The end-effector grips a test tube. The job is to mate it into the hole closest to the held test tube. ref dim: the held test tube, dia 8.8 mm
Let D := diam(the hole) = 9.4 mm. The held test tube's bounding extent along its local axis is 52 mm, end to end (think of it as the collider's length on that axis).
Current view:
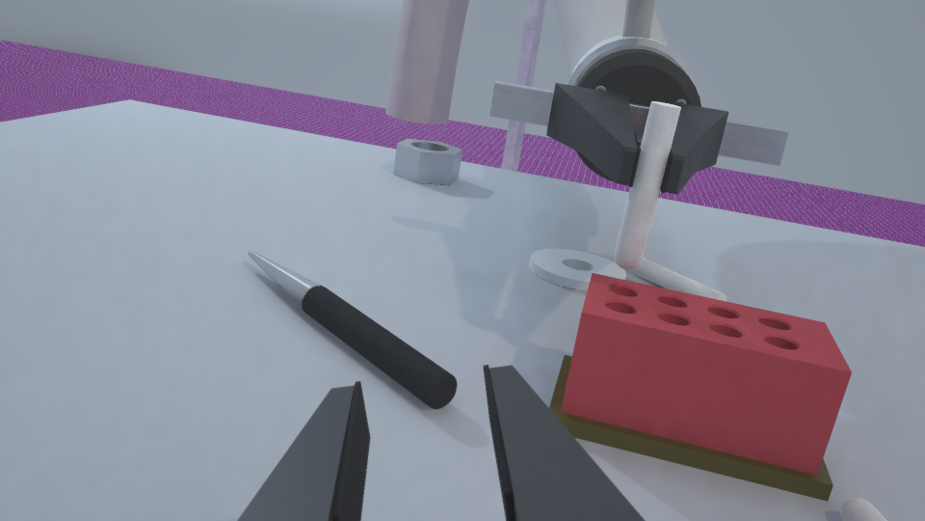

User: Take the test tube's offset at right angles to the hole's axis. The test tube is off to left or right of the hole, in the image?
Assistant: Left
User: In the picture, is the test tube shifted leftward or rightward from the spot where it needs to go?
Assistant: It's shifted leftward.
